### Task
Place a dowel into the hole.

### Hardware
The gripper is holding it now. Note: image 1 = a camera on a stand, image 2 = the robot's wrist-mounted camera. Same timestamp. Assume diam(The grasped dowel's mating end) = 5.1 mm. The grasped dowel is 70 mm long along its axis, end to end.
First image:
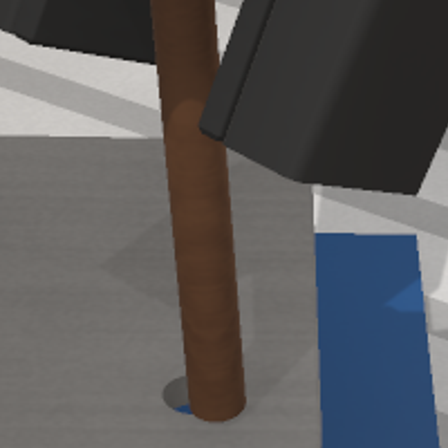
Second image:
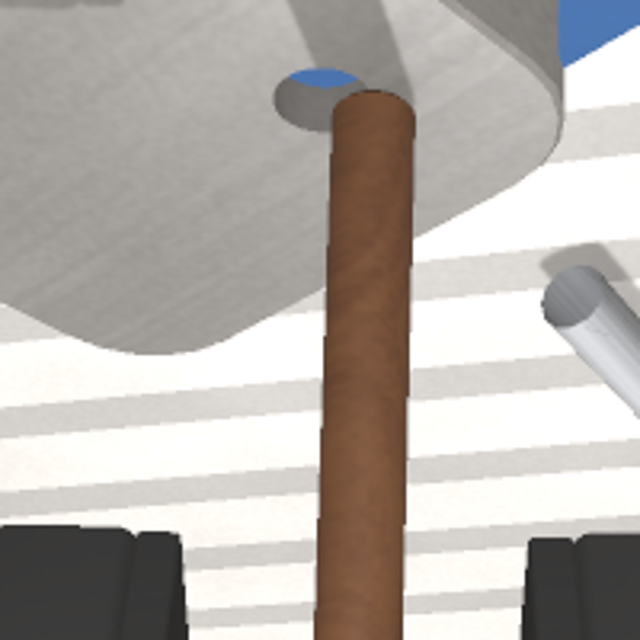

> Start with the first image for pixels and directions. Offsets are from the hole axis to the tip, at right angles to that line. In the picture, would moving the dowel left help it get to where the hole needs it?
Yes
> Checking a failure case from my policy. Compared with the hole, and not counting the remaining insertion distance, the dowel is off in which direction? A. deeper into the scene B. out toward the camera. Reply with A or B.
B
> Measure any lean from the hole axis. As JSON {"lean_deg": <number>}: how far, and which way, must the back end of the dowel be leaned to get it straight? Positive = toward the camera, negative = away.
{"lean_deg": -4}
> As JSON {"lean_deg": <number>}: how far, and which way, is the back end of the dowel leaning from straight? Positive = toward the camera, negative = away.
{"lean_deg": 4}
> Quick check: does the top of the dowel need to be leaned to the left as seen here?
No.
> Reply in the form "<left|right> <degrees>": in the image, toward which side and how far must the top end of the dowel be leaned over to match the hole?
right 5
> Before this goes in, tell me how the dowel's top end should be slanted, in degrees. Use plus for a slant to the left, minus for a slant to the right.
-5°
